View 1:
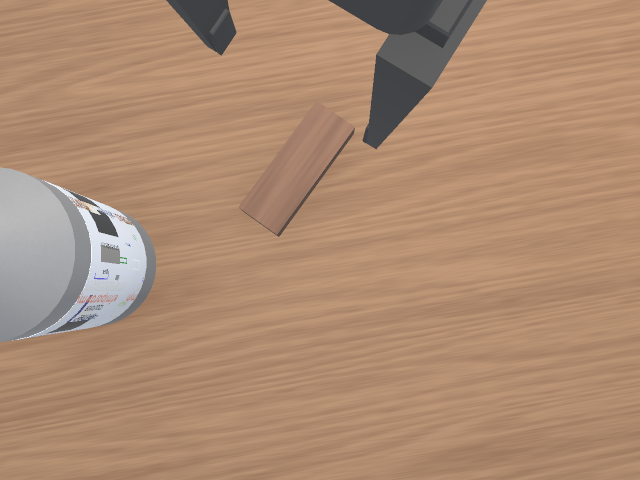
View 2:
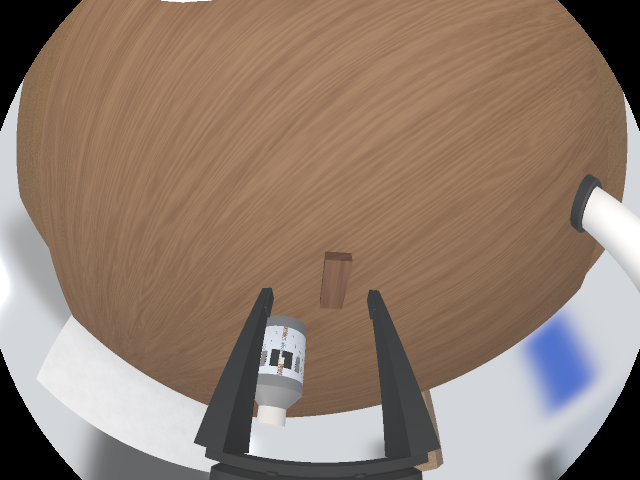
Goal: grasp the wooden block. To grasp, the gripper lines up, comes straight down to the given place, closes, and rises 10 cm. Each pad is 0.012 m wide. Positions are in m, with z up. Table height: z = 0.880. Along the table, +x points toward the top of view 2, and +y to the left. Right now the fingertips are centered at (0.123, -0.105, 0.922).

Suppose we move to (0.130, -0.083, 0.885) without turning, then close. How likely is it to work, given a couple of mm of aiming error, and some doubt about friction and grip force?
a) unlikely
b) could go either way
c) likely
a

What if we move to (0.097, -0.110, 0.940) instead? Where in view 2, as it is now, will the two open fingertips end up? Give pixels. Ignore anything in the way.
(280, 333) and (371, 334)

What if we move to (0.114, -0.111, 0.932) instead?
(280, 311) and (375, 312)
